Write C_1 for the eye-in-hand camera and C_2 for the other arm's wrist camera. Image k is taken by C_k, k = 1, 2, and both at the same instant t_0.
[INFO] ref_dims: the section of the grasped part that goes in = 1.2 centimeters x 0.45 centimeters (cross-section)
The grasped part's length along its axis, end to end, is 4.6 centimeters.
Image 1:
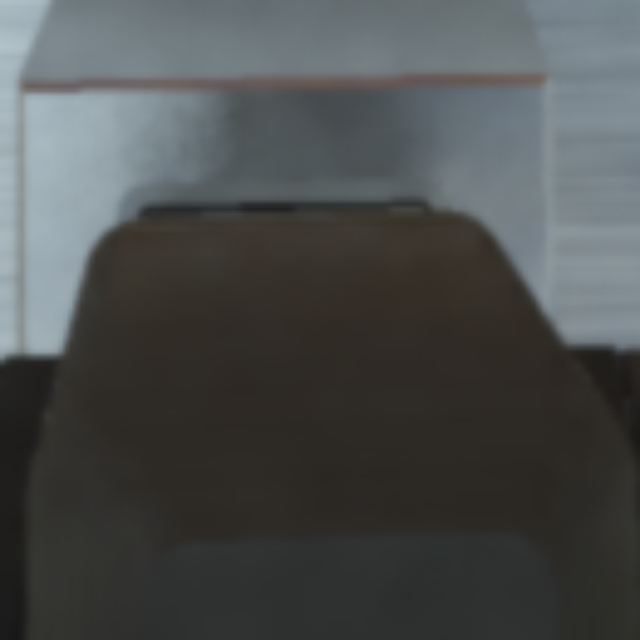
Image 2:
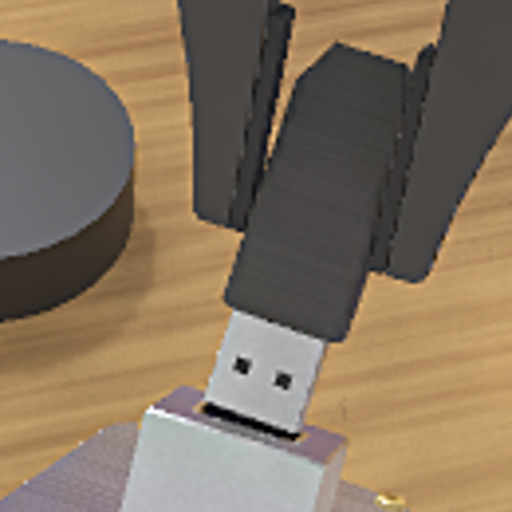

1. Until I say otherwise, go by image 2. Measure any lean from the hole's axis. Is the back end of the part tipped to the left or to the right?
right
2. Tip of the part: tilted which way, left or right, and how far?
4° to the left
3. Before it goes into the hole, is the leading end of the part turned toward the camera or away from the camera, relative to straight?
toward
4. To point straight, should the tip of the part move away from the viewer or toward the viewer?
away
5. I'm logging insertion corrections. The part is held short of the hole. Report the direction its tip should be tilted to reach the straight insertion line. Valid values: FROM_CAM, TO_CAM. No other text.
FROM_CAM
